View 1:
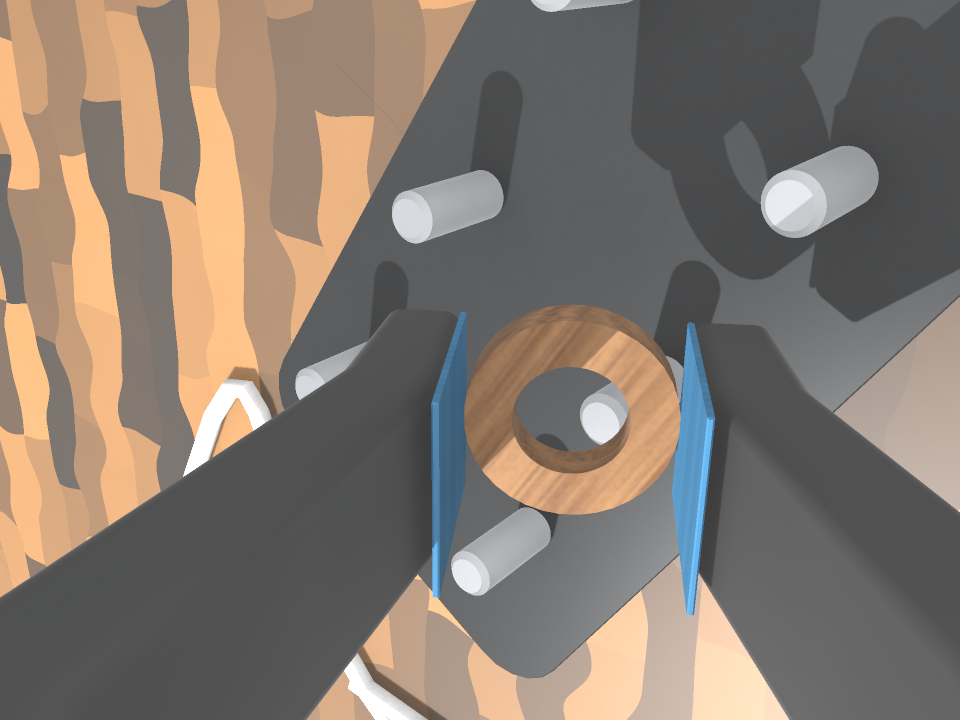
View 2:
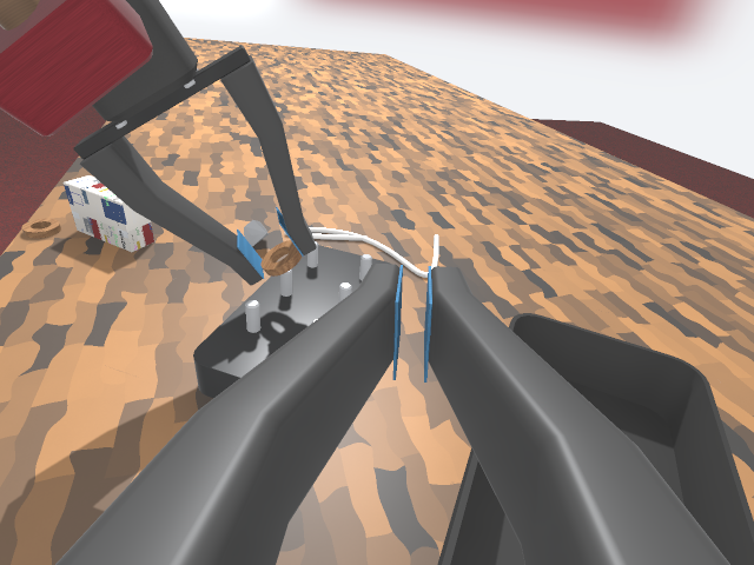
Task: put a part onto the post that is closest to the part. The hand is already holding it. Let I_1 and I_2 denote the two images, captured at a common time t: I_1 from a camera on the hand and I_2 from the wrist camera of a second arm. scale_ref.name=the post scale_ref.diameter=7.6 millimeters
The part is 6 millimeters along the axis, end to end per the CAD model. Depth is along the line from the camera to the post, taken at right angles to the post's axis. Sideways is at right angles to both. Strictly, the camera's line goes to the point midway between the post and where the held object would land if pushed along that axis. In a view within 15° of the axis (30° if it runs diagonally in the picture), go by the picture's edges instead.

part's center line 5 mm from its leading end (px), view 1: (571, 419)
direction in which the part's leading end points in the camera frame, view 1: [0.10, -0.40, 0.91]
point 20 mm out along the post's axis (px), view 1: (514, 480)
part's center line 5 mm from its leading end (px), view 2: (280, 255)
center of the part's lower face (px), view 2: (284, 261)
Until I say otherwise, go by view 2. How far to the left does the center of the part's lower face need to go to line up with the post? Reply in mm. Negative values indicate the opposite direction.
-0.9
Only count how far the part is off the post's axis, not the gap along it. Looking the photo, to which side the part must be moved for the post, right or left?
Right
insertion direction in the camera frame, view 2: [-0.10, 0.84, 0.54]
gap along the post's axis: 10.3 mm
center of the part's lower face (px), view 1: (572, 401)
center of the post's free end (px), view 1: (600, 422)
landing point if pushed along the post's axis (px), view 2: (284, 275)
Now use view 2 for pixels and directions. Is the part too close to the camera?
Yes.
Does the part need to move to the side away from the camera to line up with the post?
Yes
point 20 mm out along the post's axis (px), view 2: (285, 241)
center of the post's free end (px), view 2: (286, 269)
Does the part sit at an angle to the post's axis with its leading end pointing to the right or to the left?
right
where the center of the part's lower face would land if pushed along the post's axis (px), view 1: (614, 375)
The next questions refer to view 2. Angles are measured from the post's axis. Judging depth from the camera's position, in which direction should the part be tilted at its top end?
Away from the camera's position
